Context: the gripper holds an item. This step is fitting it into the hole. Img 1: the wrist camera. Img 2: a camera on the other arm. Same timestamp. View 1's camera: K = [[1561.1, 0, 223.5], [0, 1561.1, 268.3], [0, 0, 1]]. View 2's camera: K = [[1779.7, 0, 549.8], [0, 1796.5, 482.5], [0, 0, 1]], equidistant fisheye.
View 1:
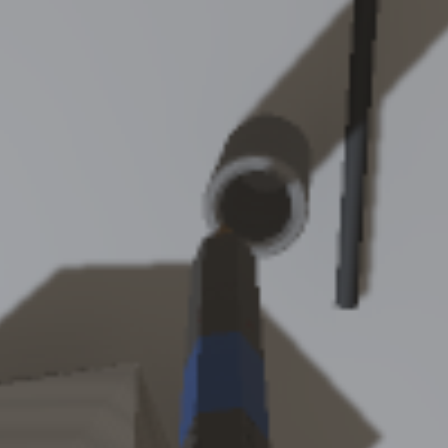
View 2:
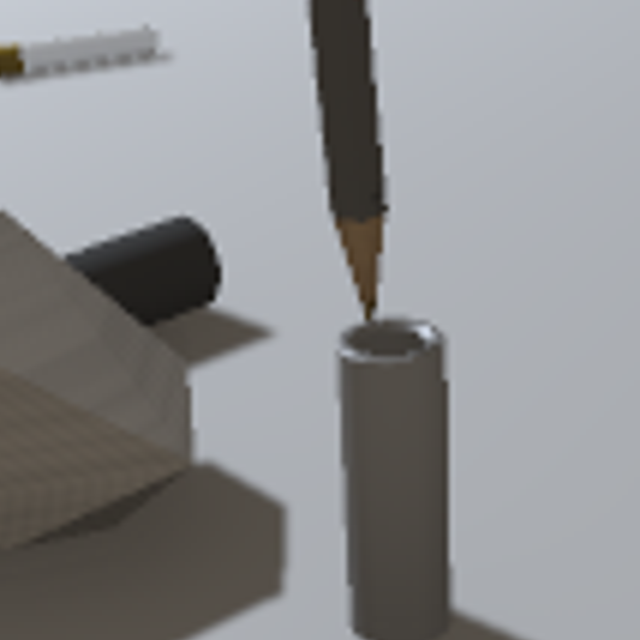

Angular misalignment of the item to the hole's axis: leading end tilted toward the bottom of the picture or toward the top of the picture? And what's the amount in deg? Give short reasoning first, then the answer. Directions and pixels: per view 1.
Leading end at [223, 227]
50 mm back along its center line: [223, 345]
If it were straight, that would be at [195, 316]
The difference has a component of 29.4 px toward the bottom of the picture
At about 8.85 px/mm, that's 29.4 / 8.85 = 3.3 mm
Its back end leans asin(3.3 / 50) = 4° that way, so its leading end points toward the top of the picture
Final answer: 4 degrees up

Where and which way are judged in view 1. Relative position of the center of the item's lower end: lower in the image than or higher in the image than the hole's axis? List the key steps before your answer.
Leading end at [223, 227], hole at [255, 207]
Gap along the axis ≈ 0.2 mm
Pushed straight in, it lands at [224, 227]
Its miss has a component of 20.4 px toward the bottom of the picture
Scale that way ≈ 7.02 px/mm
Offset = 20.4 / 7.02 = 2.9 mm
Final answer: lower
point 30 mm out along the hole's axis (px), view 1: [245, 252]
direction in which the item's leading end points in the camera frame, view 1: [0.00, -0.28, 0.96]
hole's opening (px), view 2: [391, 338]
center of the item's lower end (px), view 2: [370, 324]
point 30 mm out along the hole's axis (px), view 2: [386, 123]
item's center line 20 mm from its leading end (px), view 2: [356, 189]
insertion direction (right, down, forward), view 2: [-0.01, 0.88, 0.48]
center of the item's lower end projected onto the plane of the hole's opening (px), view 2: [370, 325]

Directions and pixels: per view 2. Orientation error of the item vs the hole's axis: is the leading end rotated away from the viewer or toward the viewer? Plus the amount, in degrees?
3 degrees away

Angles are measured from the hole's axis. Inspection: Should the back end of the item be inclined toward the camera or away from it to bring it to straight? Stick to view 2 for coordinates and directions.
The back end should be inclined 3° away from the camera.
